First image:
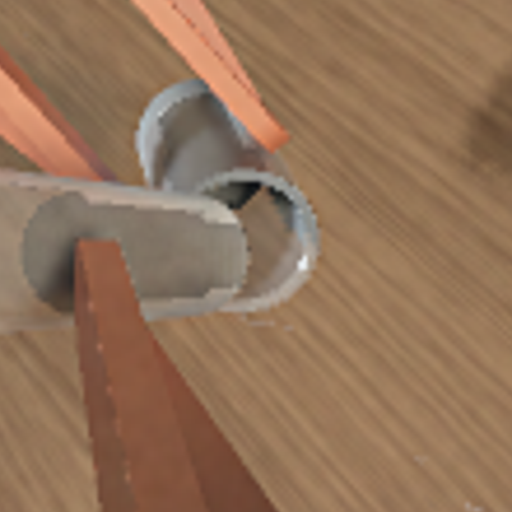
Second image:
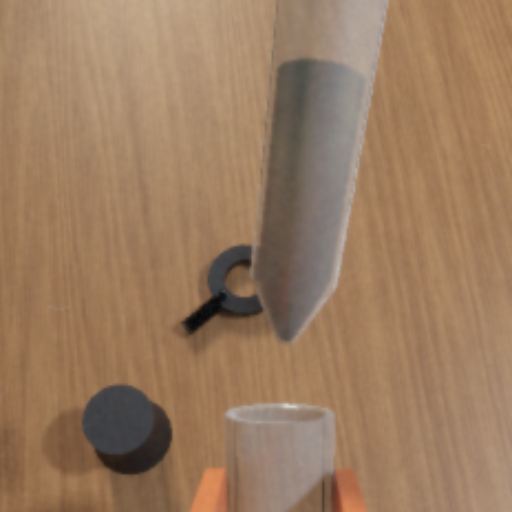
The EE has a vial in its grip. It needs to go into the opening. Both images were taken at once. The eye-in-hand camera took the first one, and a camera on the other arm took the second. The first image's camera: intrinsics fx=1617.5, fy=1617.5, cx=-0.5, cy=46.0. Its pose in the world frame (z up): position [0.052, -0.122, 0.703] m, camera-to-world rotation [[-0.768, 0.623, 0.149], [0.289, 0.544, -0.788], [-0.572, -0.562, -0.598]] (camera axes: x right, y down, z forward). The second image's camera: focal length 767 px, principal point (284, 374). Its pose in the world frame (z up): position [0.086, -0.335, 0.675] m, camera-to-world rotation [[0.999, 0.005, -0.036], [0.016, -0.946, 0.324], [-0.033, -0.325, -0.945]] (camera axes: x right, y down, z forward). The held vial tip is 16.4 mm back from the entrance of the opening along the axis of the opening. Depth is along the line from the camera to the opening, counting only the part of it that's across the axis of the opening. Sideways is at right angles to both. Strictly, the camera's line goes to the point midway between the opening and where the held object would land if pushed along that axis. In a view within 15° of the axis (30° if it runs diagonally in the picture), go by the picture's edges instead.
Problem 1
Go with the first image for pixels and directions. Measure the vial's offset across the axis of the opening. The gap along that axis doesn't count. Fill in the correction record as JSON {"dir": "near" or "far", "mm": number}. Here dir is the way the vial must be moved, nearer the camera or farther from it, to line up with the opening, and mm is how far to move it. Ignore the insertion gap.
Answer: {"dir": "far", "mm": 5.9}

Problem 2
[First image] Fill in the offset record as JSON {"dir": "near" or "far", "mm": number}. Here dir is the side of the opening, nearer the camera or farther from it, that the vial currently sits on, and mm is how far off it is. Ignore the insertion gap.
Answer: {"dir": "near", "mm": 5.9}

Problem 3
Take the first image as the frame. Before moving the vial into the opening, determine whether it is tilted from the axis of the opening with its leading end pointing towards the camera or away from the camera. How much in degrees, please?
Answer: 29.4° away

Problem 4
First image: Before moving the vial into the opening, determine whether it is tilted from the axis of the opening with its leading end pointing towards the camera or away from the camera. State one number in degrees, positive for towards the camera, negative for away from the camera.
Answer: -29.4

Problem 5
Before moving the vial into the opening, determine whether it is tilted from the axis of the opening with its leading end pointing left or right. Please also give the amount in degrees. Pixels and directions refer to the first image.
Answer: 16.4° right

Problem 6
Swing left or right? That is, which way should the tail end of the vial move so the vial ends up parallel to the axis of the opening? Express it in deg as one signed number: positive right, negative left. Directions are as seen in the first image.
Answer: 16.4
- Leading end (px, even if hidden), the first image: (223, 255)
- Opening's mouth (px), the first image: (243, 242)
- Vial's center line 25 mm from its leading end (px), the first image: (162, 254)
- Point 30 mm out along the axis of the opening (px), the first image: (276, 321)
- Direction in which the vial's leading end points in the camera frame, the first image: [0.44, 0.12, 0.89]
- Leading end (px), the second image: (285, 339)
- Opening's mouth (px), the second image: (279, 413)
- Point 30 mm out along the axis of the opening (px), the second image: (279, 270)
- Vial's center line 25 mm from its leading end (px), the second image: (300, 229)
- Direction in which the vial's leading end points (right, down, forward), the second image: [-0.11, 0.76, 0.64]
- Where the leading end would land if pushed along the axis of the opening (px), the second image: (285, 419)
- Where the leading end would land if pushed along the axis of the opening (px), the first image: (209, 216)

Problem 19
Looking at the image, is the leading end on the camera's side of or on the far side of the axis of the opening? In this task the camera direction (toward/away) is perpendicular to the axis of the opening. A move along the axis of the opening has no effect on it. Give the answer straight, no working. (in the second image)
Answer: Camera's side
